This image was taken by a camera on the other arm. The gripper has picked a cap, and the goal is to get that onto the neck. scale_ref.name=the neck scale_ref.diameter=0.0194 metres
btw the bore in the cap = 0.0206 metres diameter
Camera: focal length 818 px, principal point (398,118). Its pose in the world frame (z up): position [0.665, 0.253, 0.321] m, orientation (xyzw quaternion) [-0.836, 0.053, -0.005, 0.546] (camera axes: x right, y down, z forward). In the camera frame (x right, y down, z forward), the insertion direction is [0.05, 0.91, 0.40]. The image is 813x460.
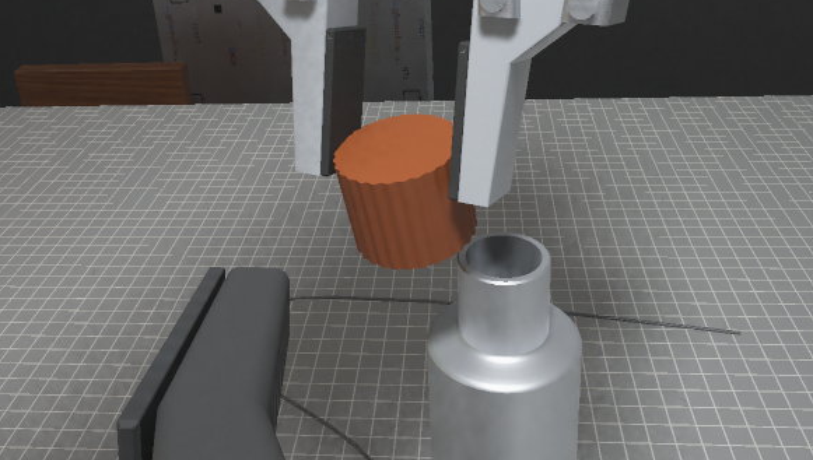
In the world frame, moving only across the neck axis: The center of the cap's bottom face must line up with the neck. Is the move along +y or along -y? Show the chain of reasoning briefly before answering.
Move right ≈ 18.0 mm, along [0.99, -0.15, 0.00]
Move farther from the camera ≈ 0.5 mm, along [0.15, 0.99, 0.00]
y: 18.0 × -0.15 + 0.5 × 0.99 = -2.2 mm
Answer: -y
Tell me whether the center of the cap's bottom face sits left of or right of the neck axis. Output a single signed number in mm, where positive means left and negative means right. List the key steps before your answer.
Bottom at (416,229), neck at (503,255)
Gap along the axis ≈ 7.0 mm
Pushed straight on, it lands at (417,258)
Its miss has a component of 86.3 px left
Scale that way ≈ 4.8 px/mm
Offset = 86.3 / 4.8 = 18.0 mm
Answer: 18.0
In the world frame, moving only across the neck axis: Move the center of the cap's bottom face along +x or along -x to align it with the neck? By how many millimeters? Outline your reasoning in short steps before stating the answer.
Move right ≈ 18.0 mm, along [0.99, -0.15, 0.00]
Move farther from the camera ≈ 0.5 mm, along [0.15, 0.99, 0.00]
x: 18.0 × 0.99 + 0.5 × 0.15 = 17.9 mm
Answer: 17.9 mm +x
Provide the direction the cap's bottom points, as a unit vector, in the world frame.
[0.15, 0.07, -0.99]
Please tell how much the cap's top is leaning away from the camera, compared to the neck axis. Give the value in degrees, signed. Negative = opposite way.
-5
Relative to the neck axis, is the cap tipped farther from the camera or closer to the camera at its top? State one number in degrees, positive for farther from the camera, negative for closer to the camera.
-5
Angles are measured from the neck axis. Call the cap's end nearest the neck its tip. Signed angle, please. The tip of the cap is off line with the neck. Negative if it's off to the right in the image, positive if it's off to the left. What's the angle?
-8°
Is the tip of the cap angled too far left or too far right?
Too far right
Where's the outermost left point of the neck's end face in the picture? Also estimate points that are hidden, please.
(457,256)
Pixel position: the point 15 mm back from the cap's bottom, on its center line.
(402,168)
